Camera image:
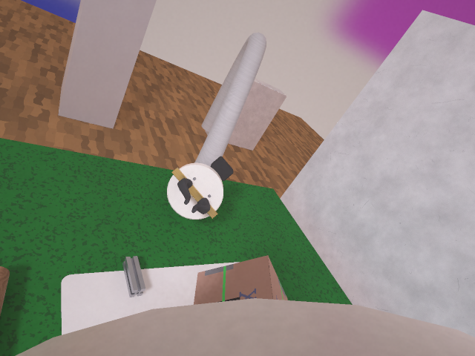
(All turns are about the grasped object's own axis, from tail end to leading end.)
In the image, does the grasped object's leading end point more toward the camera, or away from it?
Away
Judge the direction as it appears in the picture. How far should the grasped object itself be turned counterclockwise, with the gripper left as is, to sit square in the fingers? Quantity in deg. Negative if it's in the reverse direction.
-19.5
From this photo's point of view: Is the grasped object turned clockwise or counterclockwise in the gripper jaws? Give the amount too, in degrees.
19.5 deg counterclockwise
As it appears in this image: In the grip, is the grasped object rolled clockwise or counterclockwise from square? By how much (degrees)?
19.5 deg counterclockwise
